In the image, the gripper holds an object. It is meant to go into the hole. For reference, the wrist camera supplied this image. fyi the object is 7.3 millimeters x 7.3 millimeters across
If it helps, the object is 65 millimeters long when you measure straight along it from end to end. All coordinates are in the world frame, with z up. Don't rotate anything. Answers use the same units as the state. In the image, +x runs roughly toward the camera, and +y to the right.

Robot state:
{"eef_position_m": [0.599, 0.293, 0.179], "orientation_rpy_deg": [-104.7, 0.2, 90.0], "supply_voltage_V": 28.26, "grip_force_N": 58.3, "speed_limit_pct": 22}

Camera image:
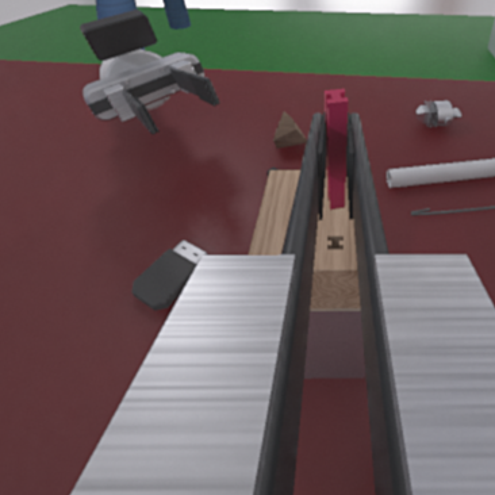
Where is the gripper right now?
[0.599, 0.293, 0.179]
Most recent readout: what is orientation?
[-104.7, 0.2, 90.0]
